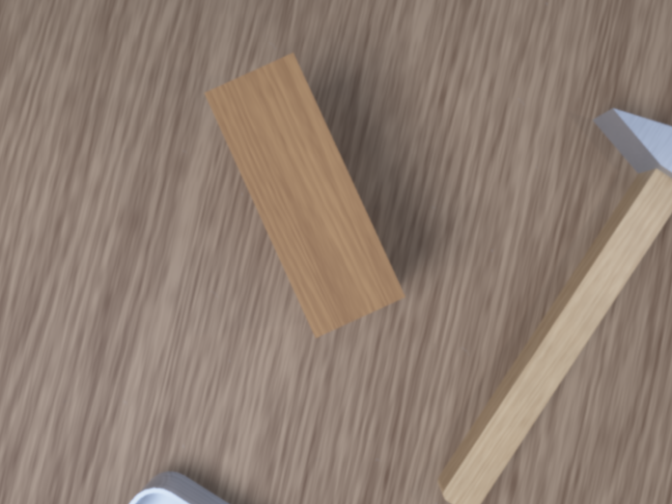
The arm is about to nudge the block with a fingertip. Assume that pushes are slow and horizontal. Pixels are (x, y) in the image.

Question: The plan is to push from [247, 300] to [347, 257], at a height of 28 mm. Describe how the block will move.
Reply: It slides, and turns counterclockwise by about 25° (seen from above).

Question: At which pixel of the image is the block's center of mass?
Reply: [309, 202]

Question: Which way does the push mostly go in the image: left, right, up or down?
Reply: right
